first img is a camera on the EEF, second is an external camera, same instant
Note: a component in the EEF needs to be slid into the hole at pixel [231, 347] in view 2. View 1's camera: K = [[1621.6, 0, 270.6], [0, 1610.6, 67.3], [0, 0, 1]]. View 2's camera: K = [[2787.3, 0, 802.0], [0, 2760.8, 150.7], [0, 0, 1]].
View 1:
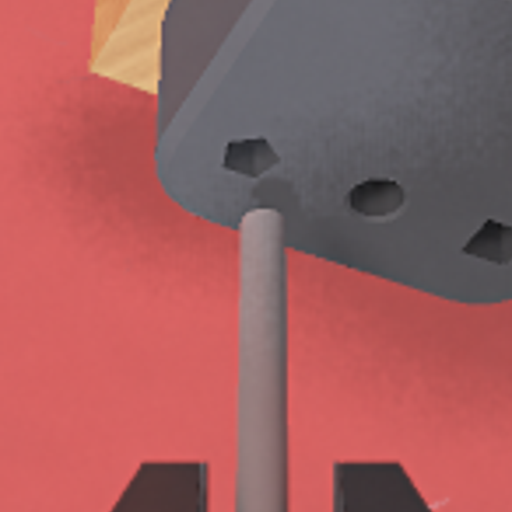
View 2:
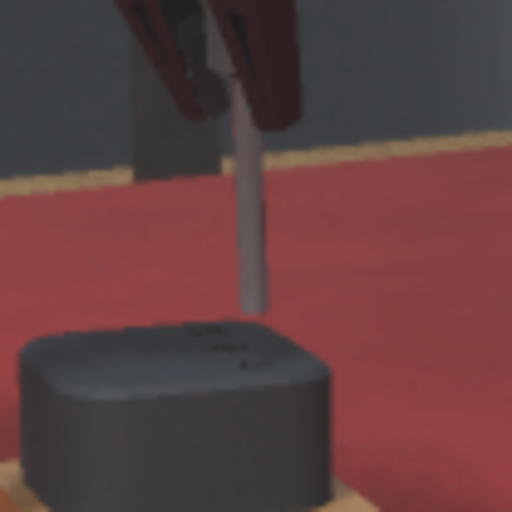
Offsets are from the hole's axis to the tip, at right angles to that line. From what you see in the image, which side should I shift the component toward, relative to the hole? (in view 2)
The left
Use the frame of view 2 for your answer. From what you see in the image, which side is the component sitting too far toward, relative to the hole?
The right
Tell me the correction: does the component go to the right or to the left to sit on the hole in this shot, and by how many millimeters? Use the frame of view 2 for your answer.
To the left, 3.5 millimeters
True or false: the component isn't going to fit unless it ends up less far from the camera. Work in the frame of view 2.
False
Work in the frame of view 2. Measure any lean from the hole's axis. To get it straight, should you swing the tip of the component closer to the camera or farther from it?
closer
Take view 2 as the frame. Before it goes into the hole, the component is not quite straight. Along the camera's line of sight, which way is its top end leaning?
Toward the camera
